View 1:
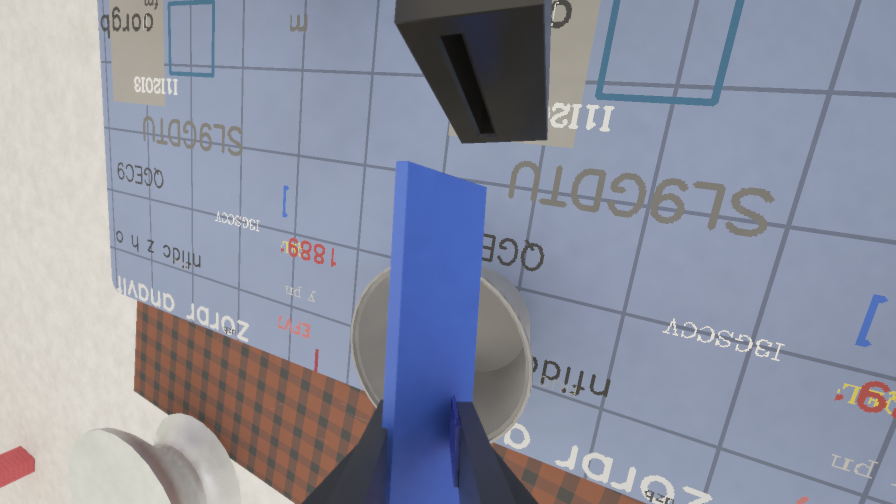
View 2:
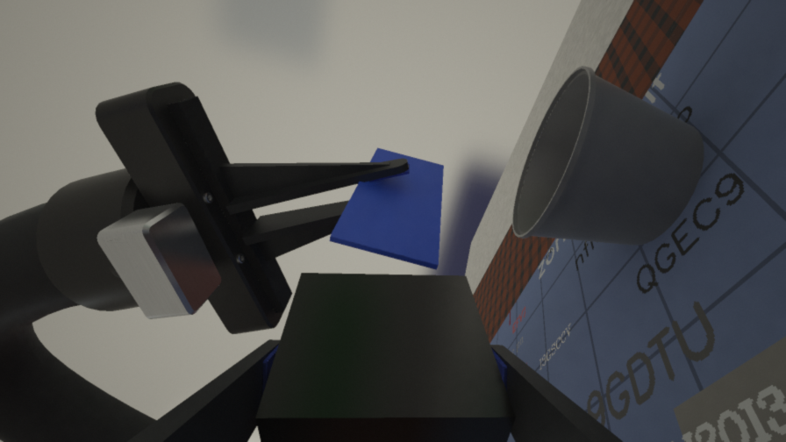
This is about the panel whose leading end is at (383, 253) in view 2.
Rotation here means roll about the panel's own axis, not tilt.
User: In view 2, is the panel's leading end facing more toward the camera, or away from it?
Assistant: toward
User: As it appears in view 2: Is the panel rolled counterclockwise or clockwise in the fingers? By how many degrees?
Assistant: 27 degrees clockwise
